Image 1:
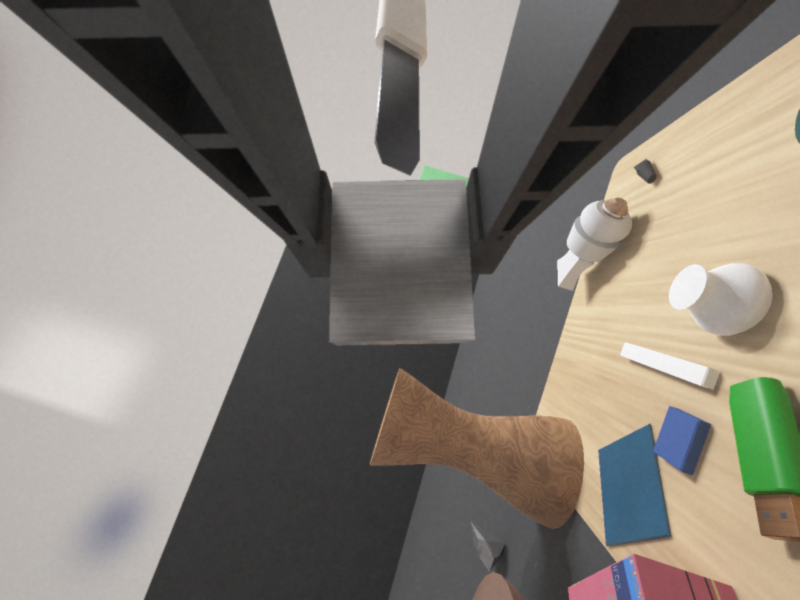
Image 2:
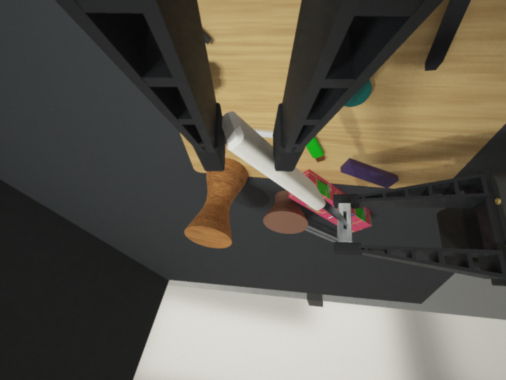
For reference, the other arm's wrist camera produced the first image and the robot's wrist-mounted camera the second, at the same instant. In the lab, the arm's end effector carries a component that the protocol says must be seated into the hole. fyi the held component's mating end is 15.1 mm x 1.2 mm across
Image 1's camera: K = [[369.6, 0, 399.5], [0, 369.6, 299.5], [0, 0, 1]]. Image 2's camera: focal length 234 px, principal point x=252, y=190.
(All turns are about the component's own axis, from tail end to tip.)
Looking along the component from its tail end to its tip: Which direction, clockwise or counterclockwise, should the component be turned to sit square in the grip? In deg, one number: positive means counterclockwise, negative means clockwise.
-19.9
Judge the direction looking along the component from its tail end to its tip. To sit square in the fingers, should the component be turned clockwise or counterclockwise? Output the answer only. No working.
clockwise
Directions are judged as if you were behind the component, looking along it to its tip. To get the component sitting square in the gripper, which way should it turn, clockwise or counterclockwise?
clockwise
